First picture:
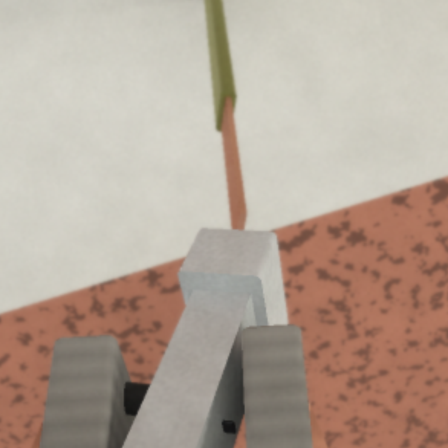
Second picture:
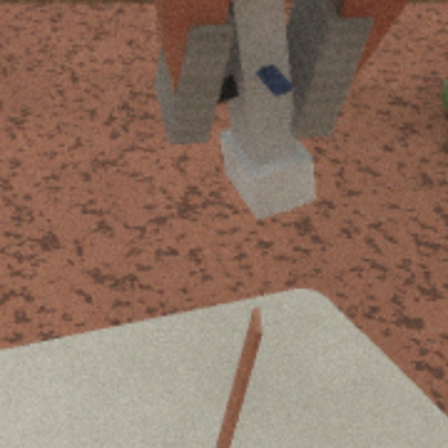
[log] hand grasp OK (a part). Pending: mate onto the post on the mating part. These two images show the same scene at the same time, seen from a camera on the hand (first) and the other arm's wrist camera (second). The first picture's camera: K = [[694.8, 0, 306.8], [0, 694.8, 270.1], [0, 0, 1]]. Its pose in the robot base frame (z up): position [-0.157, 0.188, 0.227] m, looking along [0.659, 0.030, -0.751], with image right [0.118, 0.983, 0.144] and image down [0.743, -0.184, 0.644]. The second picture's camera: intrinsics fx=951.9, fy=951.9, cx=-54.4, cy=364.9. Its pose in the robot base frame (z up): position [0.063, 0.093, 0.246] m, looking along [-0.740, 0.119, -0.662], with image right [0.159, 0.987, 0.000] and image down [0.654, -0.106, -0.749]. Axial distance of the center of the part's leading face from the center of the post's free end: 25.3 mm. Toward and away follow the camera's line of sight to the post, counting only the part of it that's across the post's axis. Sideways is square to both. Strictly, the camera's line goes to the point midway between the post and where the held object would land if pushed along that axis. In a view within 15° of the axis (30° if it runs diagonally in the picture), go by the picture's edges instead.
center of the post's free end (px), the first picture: (240, 231)
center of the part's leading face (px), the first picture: (245, 278)
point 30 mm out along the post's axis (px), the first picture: (254, 349)
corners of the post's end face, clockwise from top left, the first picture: (240, 213), (247, 213), (240, 249), (233, 249)
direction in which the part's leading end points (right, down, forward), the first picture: [0.18, -0.65, 0.74]
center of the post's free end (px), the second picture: (258, 320)
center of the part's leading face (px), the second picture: (269, 186)
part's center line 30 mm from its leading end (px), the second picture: (252, 47)
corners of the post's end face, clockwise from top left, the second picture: (253, 307), (259, 308), (262, 333), (256, 332)
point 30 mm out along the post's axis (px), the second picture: (293, 193)
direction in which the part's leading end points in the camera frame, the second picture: [0.32, 0.69, 0.65]
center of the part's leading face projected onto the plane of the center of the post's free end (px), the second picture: (242, 289)
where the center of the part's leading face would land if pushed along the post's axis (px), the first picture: (234, 184)

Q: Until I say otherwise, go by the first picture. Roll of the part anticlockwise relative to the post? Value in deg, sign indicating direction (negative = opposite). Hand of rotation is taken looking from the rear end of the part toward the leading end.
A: +16.7

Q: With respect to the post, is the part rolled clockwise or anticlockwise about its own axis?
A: anticlockwise

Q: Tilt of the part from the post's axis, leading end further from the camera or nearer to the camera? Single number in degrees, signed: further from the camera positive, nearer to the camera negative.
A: -0.1

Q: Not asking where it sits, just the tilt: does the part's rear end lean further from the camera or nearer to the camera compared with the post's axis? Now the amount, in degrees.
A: further, 0.1°

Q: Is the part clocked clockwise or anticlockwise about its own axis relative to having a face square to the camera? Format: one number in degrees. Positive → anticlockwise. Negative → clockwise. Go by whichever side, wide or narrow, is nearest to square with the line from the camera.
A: +22.8

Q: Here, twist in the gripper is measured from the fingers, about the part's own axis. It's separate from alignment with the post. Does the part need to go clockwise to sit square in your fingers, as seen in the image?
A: Yes

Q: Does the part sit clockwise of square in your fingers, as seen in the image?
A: No

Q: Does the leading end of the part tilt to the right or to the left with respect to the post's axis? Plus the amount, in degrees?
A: right, 18.6°

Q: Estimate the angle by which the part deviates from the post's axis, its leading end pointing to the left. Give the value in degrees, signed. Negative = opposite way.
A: -18.6

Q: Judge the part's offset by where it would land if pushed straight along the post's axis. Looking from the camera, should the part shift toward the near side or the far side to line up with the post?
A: Far side

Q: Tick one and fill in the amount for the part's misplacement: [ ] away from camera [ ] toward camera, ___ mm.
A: Toward camera, 10 mm
